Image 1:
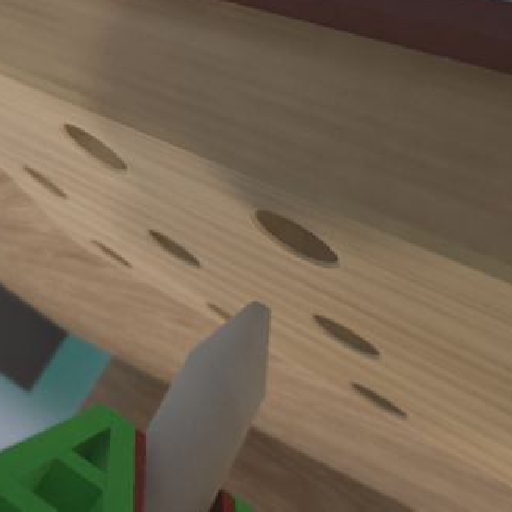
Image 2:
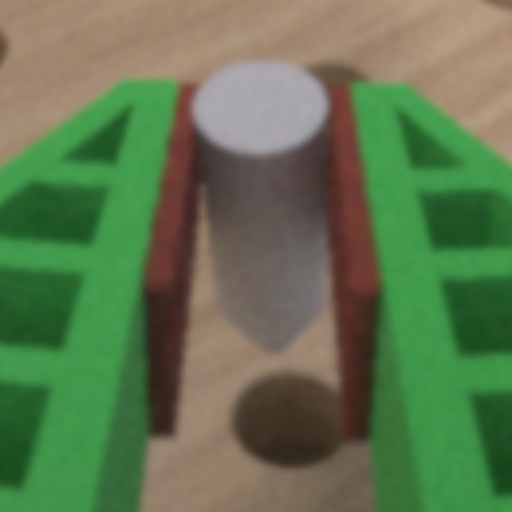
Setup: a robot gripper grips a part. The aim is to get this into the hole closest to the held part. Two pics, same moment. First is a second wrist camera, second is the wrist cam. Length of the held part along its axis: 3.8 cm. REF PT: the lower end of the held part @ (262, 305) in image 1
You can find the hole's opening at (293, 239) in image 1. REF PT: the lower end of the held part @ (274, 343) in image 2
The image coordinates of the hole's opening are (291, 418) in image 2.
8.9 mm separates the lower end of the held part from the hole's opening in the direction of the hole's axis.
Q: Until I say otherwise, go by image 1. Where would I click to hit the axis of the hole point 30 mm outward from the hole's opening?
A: (174, 444)
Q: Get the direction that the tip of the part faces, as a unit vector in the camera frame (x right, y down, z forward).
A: [0.50, -0.79, 0.34]
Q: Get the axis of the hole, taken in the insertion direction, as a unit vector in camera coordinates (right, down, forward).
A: [0.54, -0.77, 0.34]
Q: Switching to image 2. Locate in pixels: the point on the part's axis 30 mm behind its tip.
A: (263, 166)
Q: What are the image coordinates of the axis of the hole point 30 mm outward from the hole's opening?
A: (299, 265)
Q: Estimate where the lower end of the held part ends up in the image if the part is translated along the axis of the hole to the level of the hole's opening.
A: (272, 384)
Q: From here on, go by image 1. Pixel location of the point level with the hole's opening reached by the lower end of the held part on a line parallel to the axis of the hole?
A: (293, 250)
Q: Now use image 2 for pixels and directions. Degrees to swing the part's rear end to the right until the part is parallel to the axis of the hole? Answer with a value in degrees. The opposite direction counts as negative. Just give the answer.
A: 2.7
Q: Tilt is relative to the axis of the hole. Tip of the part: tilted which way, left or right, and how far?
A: 2.7° to the right
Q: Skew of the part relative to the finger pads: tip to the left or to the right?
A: Right
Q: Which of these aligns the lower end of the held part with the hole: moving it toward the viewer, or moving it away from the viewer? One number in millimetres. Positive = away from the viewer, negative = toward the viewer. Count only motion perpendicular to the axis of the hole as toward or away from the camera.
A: -4.5
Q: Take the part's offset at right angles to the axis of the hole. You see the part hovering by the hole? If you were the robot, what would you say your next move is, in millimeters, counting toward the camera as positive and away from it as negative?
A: +4.5 mm
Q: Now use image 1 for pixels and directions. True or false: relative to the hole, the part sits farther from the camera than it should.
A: True
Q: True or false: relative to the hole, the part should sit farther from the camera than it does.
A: False
